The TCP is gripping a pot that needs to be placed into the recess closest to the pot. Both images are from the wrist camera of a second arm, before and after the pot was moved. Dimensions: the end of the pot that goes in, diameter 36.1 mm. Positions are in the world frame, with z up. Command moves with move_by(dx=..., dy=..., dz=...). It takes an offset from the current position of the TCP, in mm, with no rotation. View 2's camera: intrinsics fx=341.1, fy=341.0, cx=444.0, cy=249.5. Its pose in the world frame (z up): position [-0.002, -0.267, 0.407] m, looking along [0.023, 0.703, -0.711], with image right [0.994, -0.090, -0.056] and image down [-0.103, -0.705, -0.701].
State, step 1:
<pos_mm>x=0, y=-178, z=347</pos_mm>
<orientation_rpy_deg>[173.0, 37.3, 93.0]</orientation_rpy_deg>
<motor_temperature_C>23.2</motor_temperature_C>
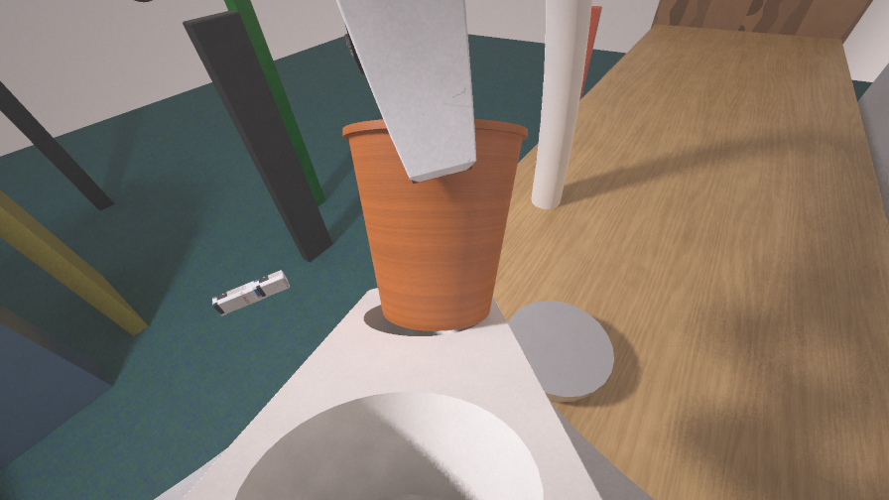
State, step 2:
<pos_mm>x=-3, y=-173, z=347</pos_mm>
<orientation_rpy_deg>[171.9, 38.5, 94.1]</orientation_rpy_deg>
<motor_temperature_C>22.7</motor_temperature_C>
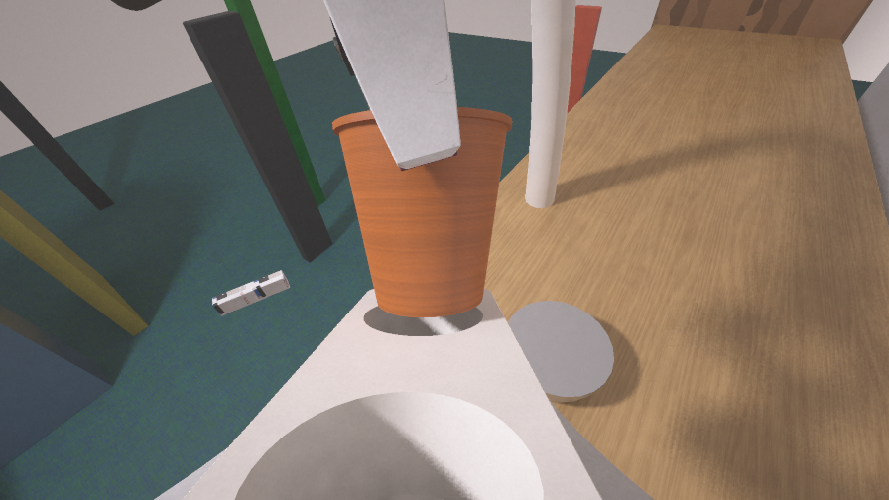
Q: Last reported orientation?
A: [171.9, 38.5, 94.1]
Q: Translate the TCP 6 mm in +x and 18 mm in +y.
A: move_by(dx=6, dy=18, dz=0)
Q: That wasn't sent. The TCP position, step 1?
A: x=0, y=-178, z=347
